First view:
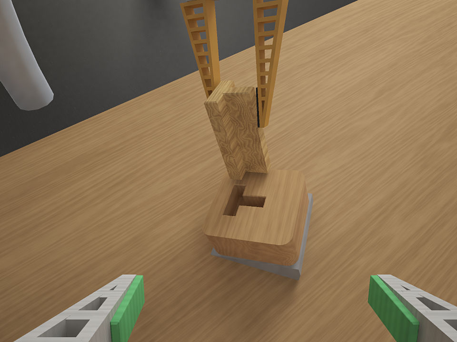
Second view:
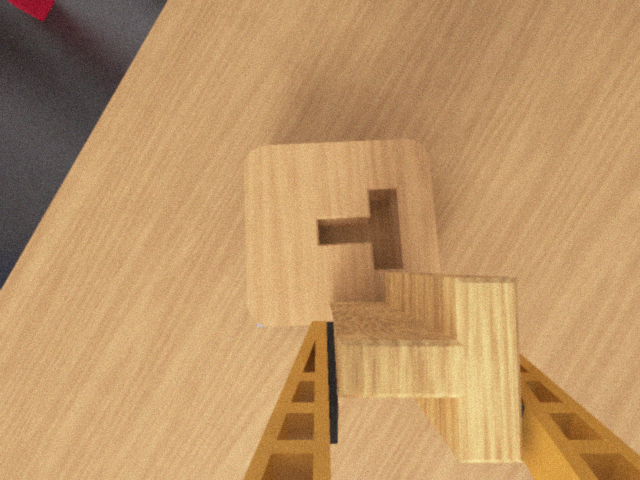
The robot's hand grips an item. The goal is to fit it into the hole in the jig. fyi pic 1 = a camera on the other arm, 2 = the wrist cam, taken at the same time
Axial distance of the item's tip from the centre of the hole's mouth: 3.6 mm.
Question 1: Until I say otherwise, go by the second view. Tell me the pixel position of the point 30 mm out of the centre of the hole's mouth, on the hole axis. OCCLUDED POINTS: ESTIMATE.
(366, 216)

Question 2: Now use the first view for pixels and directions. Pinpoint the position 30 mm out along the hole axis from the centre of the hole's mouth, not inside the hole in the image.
(238, 183)

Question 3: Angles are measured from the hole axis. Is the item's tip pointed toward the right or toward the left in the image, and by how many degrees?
Toward the left, 3.5°

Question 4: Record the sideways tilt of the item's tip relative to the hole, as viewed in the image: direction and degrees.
Left, 3.5°

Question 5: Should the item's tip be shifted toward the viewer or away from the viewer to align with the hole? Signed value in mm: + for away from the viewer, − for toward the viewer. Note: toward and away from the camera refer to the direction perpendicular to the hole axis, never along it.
-38

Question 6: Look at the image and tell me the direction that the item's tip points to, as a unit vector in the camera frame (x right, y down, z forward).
[0.25, 0.73, 0.64]

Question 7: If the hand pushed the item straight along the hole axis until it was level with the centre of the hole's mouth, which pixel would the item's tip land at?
(253, 170)

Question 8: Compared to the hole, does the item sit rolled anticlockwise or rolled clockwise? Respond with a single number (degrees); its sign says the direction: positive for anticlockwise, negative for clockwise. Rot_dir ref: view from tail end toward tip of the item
-3.0

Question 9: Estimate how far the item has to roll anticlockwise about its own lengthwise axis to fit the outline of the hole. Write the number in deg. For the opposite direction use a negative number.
+3.0

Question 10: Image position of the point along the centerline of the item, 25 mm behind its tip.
(248, 152)

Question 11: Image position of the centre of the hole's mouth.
(245, 200)

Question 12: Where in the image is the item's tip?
(252, 168)

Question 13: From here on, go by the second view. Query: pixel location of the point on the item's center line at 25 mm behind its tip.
(379, 322)

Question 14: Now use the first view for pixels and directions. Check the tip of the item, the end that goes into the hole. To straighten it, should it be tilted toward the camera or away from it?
Away from it

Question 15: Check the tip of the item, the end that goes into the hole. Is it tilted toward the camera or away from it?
Toward the camera

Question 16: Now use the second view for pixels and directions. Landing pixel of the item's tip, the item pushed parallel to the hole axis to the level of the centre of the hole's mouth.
(370, 315)

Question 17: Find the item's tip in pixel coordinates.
(371, 315)

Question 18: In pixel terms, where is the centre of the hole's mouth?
(359, 229)

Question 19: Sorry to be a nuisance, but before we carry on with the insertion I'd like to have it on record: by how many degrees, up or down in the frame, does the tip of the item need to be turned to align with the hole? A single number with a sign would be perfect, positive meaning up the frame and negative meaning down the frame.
-5.2°

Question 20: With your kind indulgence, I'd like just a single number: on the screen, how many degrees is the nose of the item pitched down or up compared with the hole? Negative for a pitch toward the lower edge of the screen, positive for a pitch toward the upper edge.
+5.2°

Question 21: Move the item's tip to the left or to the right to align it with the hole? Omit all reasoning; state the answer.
left

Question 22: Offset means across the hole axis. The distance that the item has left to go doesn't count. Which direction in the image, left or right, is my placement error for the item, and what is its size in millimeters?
Right, 5 mm
